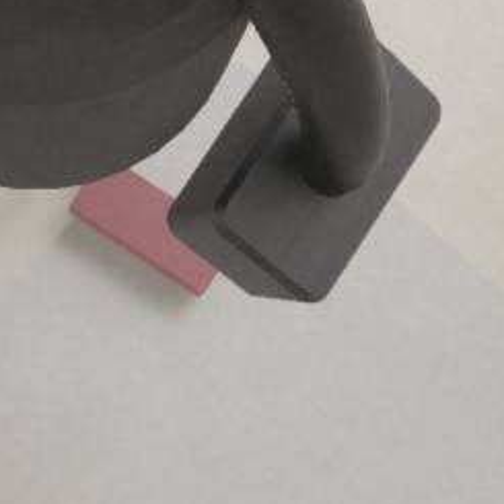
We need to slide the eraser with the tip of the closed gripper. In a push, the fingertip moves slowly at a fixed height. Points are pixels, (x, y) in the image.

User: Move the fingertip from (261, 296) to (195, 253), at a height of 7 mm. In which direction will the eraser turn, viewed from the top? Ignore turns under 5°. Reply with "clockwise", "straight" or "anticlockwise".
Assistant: straight
